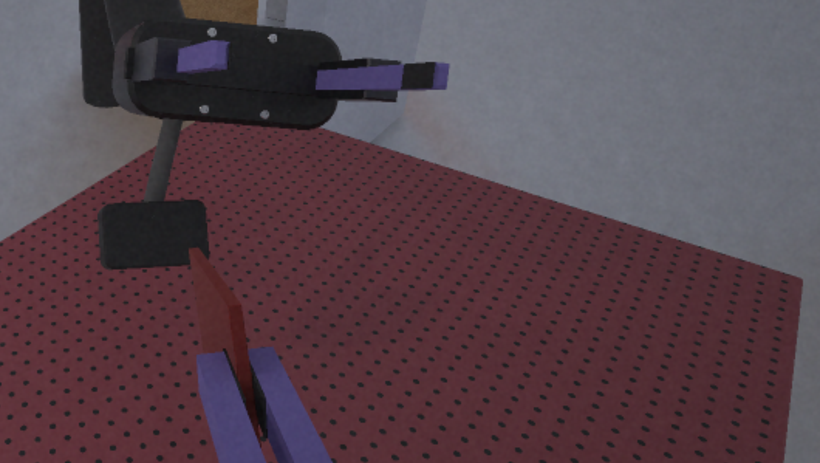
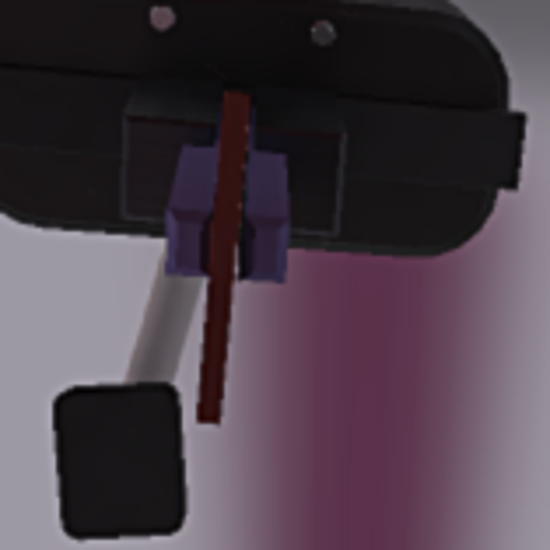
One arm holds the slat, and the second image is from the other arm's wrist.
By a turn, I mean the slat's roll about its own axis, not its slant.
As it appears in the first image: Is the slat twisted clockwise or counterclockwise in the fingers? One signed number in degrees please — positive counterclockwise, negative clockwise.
2
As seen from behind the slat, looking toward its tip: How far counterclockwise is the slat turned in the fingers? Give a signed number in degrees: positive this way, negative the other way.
2
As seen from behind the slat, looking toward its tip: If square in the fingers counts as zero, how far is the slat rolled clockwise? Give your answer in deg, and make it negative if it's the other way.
-2
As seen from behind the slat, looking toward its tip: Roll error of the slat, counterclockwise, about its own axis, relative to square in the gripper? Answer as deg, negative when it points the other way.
2
